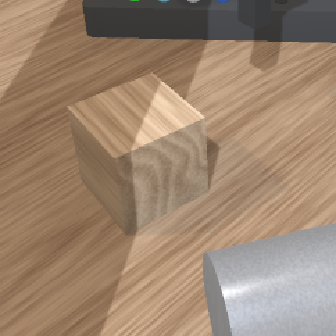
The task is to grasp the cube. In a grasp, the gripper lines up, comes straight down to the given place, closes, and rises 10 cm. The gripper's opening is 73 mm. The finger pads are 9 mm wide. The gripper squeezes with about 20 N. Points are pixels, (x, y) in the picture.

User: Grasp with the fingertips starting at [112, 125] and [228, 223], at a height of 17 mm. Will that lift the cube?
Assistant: Yes.
